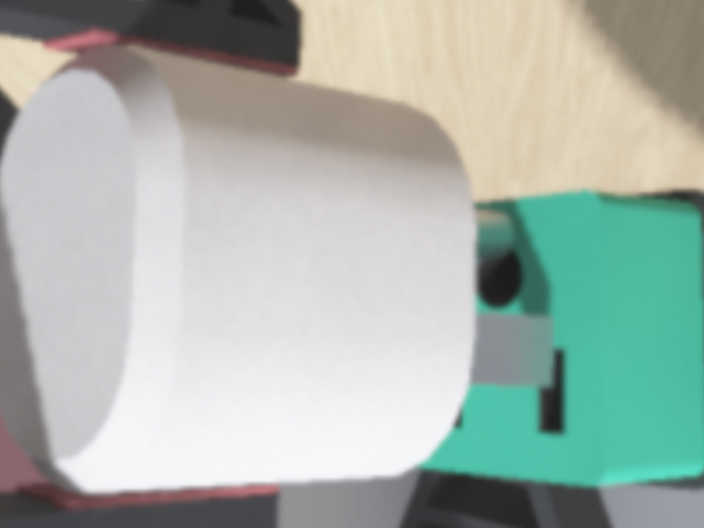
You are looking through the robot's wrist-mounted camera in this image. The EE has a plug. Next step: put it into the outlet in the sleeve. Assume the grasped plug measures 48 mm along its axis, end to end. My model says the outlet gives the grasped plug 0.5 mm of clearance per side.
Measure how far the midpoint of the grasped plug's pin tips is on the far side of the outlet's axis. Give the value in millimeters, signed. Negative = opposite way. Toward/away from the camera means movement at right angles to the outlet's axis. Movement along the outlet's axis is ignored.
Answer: -0.9
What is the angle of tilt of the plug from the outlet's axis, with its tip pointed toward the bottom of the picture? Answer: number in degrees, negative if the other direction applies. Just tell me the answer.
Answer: 1
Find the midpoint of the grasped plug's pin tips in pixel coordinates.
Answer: (496, 296)
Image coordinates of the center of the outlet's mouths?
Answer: (498, 336)
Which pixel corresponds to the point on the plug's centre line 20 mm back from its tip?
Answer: (343, 285)
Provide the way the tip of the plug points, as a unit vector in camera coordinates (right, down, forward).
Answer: [0.78, 0.08, 0.62]
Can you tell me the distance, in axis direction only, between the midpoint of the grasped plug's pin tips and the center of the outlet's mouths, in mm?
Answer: 1.4
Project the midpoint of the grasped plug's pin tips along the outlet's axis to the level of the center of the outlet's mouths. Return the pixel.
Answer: (505, 297)
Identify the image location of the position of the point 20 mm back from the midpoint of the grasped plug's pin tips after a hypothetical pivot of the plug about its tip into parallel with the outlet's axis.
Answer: (343, 289)
